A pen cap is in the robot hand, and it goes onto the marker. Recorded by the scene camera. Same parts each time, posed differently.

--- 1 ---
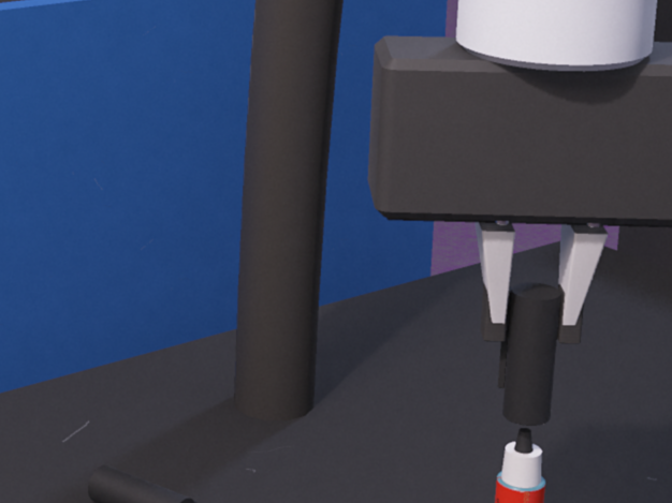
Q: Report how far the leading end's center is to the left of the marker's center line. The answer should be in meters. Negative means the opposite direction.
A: 0.0000

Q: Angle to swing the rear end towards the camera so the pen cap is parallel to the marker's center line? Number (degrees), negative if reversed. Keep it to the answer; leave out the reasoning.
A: 0
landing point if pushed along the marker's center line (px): (525, 430)
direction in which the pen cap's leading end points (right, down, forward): [-0.01, 0.96, 0.28]

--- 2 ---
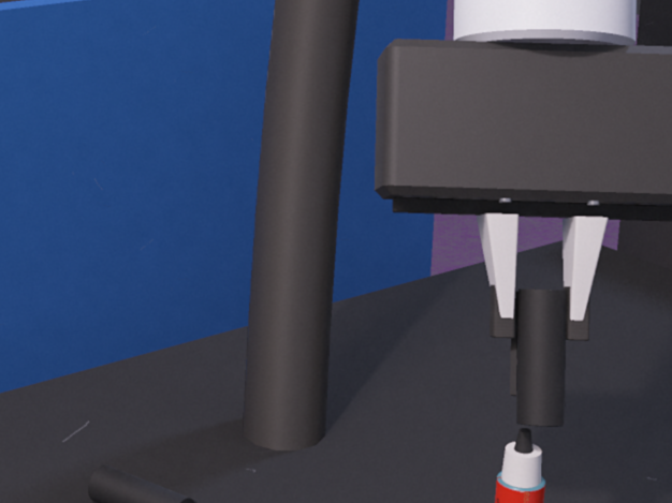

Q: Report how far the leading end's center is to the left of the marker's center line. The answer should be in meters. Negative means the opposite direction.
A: -0.0057

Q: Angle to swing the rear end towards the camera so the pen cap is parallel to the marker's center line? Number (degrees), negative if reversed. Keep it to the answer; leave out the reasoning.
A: 20
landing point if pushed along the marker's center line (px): (539, 437)
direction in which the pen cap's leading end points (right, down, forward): [-0.03, 1.00, -0.08]

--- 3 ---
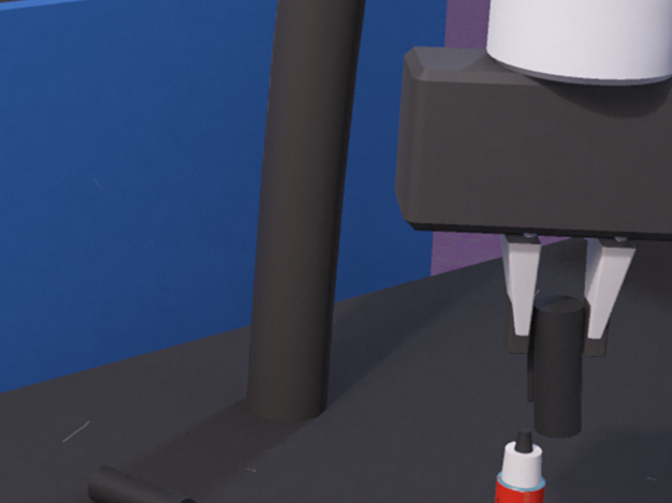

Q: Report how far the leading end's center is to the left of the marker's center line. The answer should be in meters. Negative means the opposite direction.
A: -0.0125

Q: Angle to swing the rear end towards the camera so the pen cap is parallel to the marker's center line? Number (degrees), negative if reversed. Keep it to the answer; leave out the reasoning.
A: -1
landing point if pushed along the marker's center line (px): (557, 431)
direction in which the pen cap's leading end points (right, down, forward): [0.06, 0.96, 0.28]

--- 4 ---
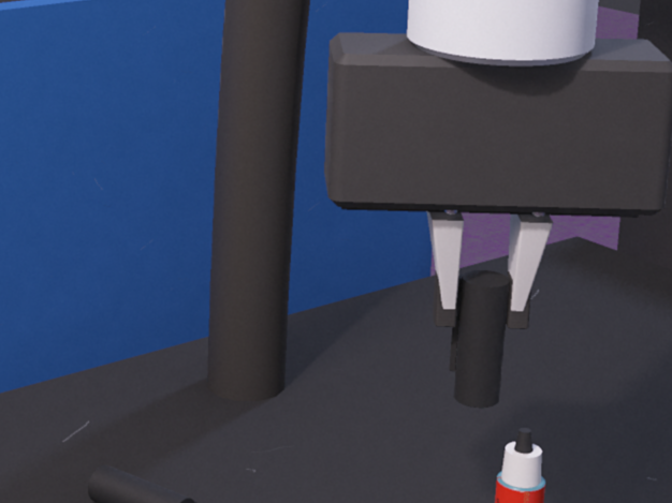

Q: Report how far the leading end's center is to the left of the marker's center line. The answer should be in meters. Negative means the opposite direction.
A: 0.0203

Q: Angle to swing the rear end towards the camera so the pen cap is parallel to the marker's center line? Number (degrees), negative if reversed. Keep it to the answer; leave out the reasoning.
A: -1
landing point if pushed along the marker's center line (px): (476, 402)
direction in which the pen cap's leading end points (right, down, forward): [-0.02, 0.96, 0.29]

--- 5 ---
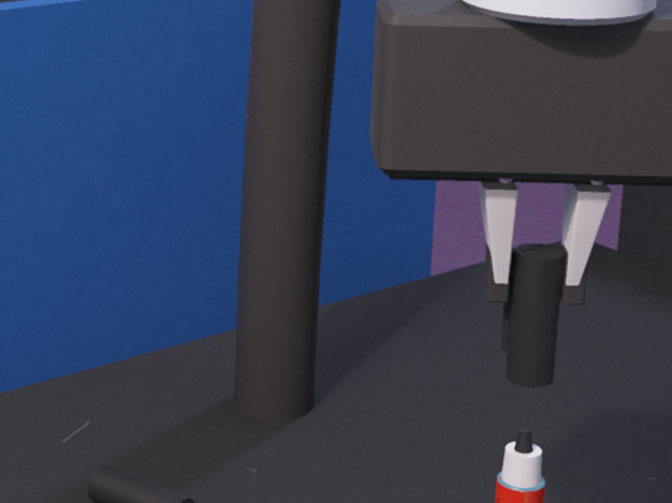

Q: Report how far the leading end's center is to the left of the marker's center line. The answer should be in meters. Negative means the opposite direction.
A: -0.0001

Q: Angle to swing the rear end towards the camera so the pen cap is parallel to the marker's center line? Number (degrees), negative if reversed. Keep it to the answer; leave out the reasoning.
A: 0
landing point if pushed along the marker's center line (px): (525, 430)
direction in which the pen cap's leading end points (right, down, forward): [-0.01, 0.96, 0.27]

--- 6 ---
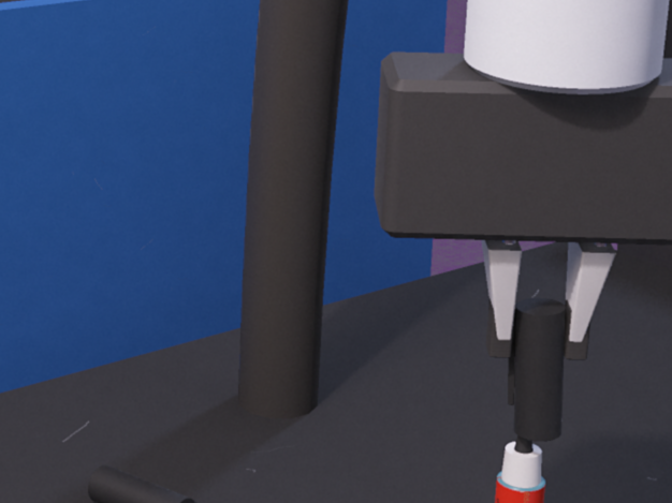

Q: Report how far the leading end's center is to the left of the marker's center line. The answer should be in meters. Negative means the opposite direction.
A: -0.0049
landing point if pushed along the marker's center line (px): (537, 433)
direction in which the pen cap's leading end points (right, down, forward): [0.04, 0.96, 0.27]

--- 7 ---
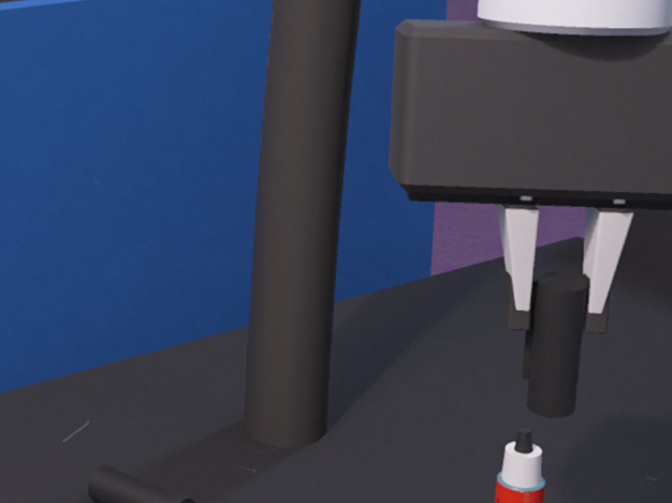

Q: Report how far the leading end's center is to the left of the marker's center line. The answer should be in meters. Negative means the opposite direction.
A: -0.0091

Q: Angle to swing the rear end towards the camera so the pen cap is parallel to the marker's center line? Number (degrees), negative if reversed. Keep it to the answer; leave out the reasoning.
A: -2
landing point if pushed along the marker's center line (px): (547, 442)
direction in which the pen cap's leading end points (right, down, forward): [-0.01, 0.95, 0.31]

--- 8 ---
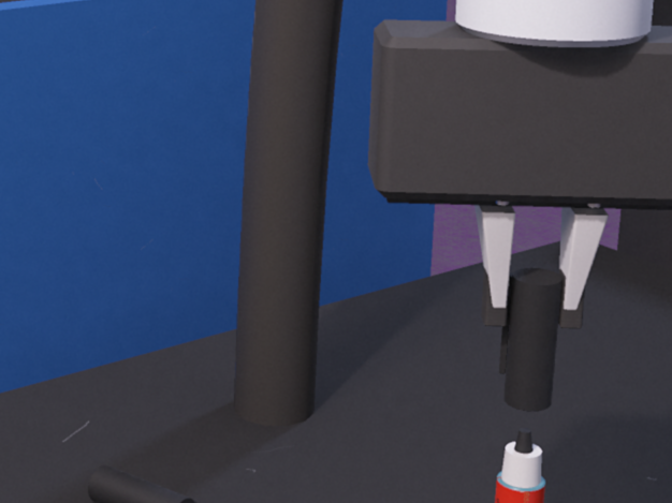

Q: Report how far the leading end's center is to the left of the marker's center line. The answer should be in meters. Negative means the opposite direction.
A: 0.0000

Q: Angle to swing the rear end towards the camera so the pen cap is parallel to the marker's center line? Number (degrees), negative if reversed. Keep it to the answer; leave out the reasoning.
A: 0
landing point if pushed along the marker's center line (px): (525, 430)
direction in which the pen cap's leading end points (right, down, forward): [-0.01, 0.96, 0.28]
